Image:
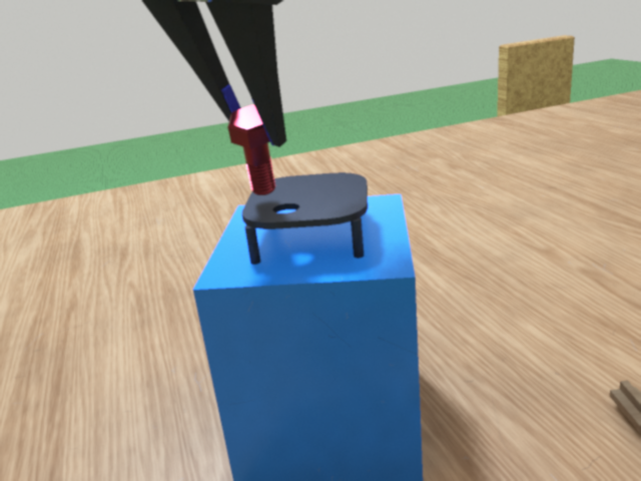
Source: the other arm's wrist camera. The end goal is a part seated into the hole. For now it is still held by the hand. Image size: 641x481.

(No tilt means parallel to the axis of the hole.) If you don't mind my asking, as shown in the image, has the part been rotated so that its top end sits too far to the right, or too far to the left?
Its top end sits 2° too far to the left.
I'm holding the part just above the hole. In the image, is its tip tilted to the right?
Yes
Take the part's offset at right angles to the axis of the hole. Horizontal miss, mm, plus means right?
-9 mm
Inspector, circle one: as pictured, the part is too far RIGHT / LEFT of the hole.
Left
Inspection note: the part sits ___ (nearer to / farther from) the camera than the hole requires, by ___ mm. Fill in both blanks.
Farther from, 13 mm
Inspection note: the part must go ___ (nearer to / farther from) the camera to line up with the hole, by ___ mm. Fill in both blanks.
Nearer to, 13 mm
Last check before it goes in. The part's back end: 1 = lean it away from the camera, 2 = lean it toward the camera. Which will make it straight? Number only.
1
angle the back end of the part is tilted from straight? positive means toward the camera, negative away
+21°
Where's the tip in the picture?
(263, 188)
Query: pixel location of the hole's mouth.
(286, 208)
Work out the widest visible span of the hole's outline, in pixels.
27
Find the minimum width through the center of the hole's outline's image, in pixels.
9
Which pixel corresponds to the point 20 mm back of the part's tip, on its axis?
(257, 154)
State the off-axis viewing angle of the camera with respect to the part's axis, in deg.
51
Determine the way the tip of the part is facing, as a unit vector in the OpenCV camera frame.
[0.08, 0.71, 0.70]
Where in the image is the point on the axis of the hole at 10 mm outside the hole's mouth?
(283, 187)
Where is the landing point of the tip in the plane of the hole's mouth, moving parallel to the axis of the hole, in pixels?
(265, 201)
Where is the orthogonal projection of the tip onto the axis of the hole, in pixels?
(284, 194)
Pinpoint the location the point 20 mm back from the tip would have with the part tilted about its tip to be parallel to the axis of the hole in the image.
(257, 147)
